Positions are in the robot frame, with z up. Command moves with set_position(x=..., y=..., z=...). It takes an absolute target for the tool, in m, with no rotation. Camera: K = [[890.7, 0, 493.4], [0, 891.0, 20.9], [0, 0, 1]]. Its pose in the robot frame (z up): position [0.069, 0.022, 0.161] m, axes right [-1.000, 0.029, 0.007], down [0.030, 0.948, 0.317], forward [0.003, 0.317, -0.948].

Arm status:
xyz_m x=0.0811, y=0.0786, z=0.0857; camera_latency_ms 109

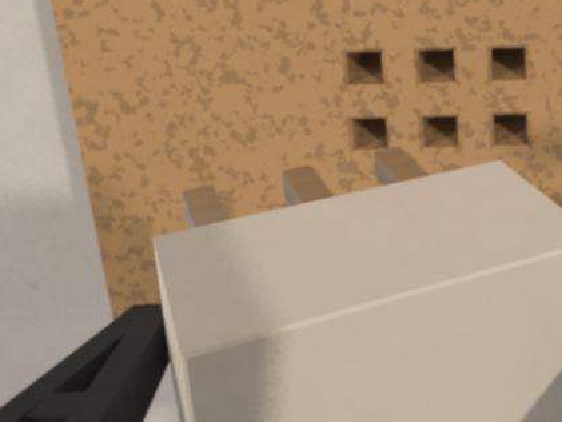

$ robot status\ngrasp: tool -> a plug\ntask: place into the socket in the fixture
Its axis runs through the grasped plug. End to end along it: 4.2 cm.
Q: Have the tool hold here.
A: set_position(x=0.0811, y=0.0786, z=0.0857)
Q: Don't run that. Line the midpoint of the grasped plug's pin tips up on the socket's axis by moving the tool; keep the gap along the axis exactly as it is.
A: set_position(x=0.0655, y=0.0785, z=0.0857)
